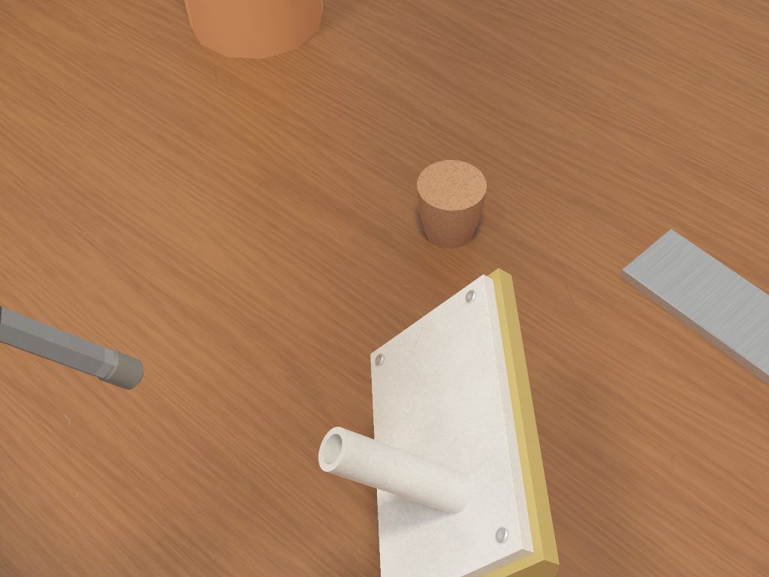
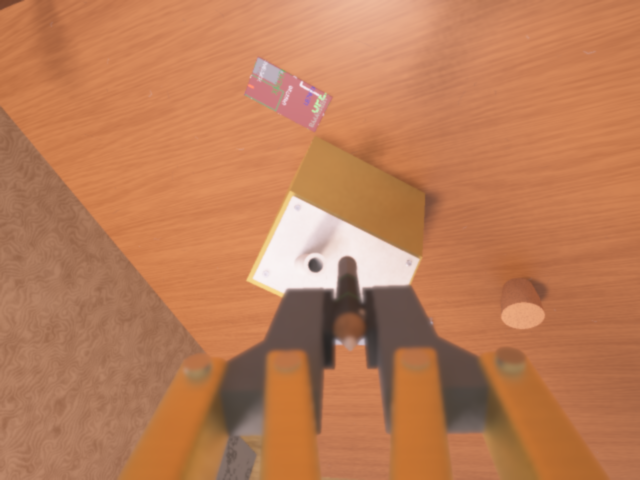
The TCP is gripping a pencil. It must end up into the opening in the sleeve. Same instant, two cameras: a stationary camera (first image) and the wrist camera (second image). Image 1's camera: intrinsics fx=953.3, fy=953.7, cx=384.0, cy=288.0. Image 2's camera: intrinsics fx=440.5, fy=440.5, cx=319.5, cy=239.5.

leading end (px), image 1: (135, 375)
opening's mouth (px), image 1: (332, 449)
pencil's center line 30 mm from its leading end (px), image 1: (22, 332)
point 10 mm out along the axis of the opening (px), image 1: (300, 437)
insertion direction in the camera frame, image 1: [0.76, 0.37, 0.54]
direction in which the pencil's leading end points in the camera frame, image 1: [0.57, 0.36, 0.74]
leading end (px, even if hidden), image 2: (347, 264)
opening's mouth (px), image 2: (315, 265)
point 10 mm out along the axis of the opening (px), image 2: (318, 265)
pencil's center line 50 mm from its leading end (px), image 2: (348, 294)
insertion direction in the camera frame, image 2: [-0.17, 0.05, 0.98]
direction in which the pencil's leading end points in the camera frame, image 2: [0.06, -0.11, 0.99]
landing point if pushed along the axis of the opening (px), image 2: (321, 263)
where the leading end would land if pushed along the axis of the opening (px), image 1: (327, 443)
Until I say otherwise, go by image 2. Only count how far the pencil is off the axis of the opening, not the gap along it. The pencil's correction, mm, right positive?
-3.1 mm
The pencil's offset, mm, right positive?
3.1 mm
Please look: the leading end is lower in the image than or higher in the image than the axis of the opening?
higher
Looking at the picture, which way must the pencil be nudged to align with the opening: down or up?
Down
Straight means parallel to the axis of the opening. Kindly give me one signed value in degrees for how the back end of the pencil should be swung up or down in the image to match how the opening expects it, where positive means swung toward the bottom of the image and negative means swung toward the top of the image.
-9°
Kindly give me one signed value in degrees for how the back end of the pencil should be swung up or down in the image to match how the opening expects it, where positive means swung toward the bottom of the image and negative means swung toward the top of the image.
-9°
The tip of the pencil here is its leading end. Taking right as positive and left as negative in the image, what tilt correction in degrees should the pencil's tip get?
-13°
